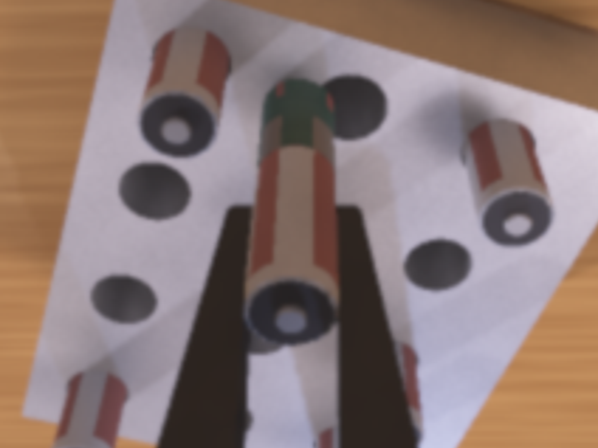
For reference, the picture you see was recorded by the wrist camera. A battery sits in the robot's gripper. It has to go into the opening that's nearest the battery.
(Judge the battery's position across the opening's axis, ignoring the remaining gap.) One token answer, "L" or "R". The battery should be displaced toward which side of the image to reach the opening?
R
